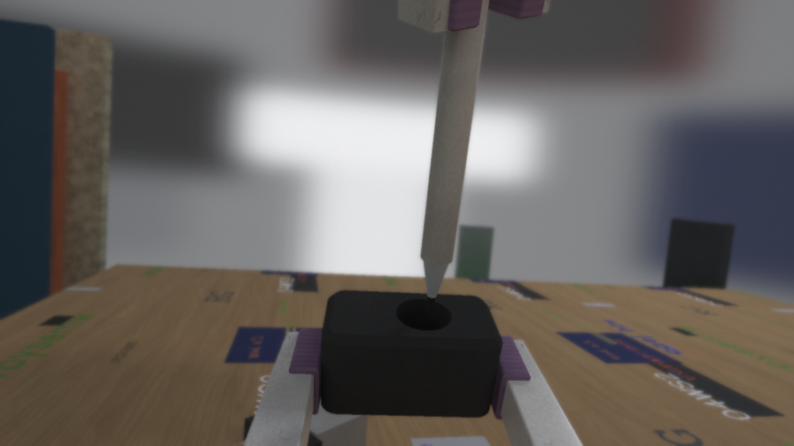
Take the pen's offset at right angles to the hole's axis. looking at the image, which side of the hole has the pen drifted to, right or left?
right
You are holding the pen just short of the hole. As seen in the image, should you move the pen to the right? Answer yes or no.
No
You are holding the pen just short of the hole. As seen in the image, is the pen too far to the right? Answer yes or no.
Yes
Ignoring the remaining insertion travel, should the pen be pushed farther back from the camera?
No.
